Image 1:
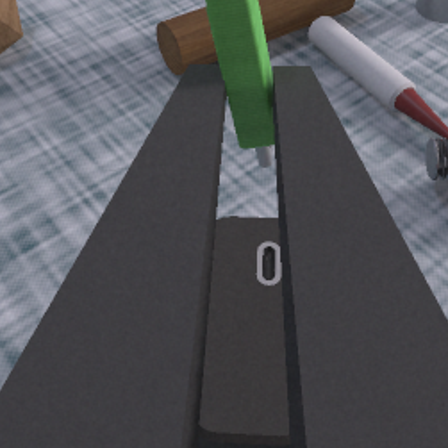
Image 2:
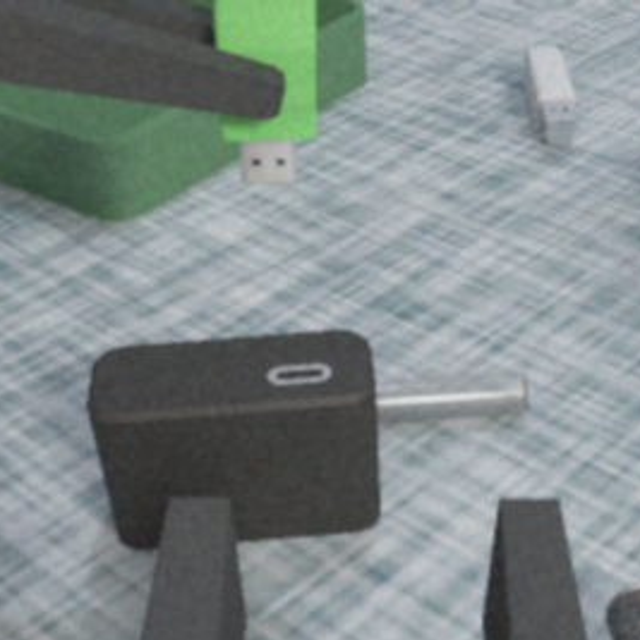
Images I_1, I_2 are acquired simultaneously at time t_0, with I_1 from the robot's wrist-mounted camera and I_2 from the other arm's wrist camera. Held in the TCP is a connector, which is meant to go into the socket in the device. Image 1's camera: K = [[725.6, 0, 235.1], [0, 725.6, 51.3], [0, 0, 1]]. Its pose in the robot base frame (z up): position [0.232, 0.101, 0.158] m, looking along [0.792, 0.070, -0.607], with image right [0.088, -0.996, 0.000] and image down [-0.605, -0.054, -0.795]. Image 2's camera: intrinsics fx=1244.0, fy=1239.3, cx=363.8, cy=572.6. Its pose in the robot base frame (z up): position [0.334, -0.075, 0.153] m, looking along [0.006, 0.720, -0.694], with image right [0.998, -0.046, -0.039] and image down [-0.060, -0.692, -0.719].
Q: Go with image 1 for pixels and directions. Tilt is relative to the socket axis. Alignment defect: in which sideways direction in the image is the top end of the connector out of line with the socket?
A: Left
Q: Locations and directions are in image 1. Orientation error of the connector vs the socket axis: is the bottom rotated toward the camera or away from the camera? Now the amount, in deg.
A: Toward, 4°
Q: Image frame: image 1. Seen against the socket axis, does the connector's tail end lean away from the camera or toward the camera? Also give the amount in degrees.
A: Away, 4°
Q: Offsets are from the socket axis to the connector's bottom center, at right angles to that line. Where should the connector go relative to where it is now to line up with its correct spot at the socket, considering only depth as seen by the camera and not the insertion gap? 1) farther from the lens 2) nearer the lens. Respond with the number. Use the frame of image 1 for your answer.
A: 1
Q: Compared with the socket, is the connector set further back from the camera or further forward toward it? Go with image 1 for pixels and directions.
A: Further forward
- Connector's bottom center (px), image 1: (265, 152)
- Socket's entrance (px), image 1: (269, 263)
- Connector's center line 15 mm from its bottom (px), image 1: (251, 85)
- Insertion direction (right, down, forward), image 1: [0.00, 0.79, 0.61]
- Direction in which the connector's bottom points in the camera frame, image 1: [0.19, 0.83, 0.53]
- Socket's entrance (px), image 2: (299, 374)
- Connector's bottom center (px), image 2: (268, 182)
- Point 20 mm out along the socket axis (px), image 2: (289, 270)
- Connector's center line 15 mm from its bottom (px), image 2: (266, 78)
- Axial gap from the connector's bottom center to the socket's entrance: 34.5 mm
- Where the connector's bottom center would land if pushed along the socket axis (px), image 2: (287, 370)
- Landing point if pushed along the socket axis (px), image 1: (261, 270)
